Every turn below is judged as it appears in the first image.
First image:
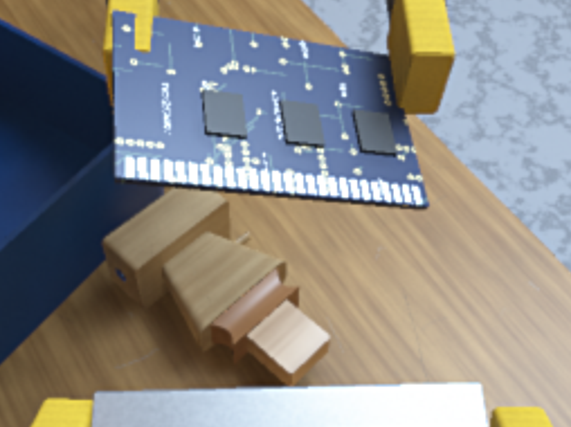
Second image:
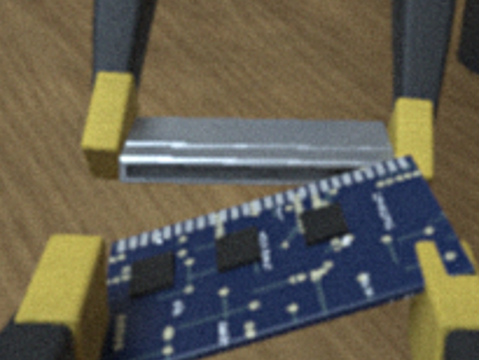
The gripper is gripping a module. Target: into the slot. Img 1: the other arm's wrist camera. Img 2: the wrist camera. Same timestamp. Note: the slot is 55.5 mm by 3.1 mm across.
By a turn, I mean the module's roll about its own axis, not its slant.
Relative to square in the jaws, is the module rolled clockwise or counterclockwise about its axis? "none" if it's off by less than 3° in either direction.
Clockwise
